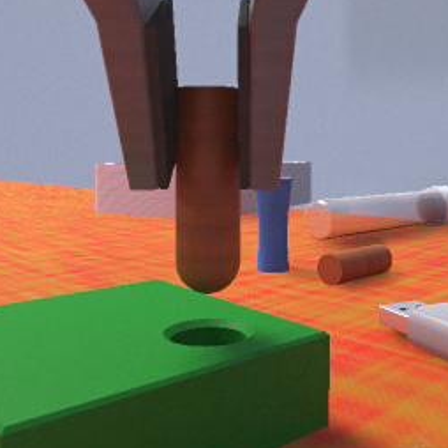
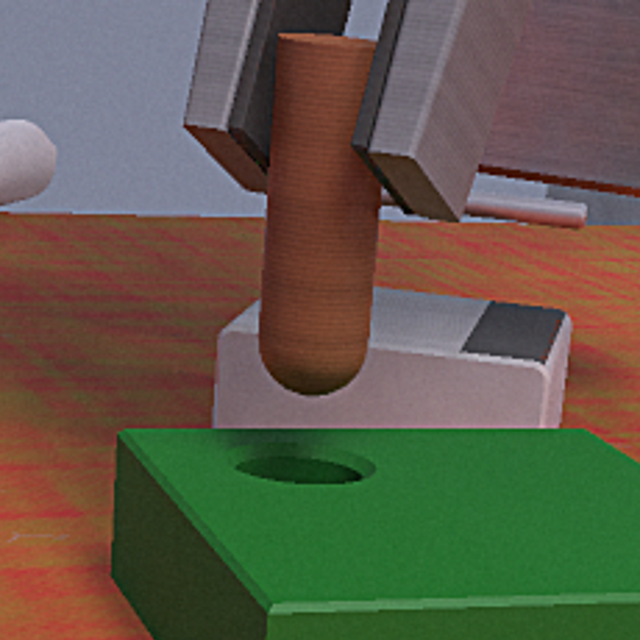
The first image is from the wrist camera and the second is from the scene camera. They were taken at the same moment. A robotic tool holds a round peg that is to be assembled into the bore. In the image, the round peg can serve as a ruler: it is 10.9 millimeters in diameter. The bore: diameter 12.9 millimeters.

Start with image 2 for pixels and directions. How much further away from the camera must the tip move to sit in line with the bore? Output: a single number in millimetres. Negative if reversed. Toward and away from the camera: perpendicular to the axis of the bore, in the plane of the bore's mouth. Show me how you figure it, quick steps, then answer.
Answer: Image 2: tip at [309, 393], bore at [300, 462]
Image 1: tip at [208, 292], bore at [208, 331]
Let g be the gap along the axis, d the offset away from image 2's camera, and s the offset to the right in image 2
s ≈ 0.4 mm
In image 2 it looks 6.8 mm out along the axis: 0.96 g + 0.26 d = 6.8
In image 1 it looks 6.3 mm out along the axis: 0.96 g - 0.28 d - 0.09 s = 6.3
Solving: g = 6.9 mm, d = 0.9 mm
Final answer: -0.9

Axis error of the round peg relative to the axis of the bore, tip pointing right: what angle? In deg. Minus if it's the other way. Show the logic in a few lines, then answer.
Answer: Tip at [309, 393]
30 mm back along its center line: [333, 81]
If it were straight, that would be at [333, 81]
The difference has a component of 0.1 px left
At about 10.68 px/mm, that's 0.1 / 10.68 = 0.0 mm
Its top leans asin(0.0 / 30) = 0° that way
Final answer: 0

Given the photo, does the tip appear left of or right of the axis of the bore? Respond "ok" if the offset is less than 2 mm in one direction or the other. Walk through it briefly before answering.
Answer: Tip at [309, 393], bore at [300, 462]
Gap along the axis ≈ 6.9 mm
Pushed straight in, it lands at [304, 460]
Its miss has a component of 3.7 px right
Scale that way ≈ 10.06 px/mm
Offset = 3.7 / 10.06 = 0.4 mm
Final answer: ok

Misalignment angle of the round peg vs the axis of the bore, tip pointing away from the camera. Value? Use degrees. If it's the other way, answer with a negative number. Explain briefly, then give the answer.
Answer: If it were straight, the round peg would be seen about 77° from end-on
It's seen about 77° from end-on
Its top leans 77 - 77 = 0°
Final answer: 0
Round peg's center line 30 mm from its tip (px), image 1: [208, 111]
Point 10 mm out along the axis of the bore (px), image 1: [208, 272]
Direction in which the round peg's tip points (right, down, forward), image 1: [0.00, 1.00, 0.02]
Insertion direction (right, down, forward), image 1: [0.00, 1.00, 0.02]
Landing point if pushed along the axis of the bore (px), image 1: [208, 333]
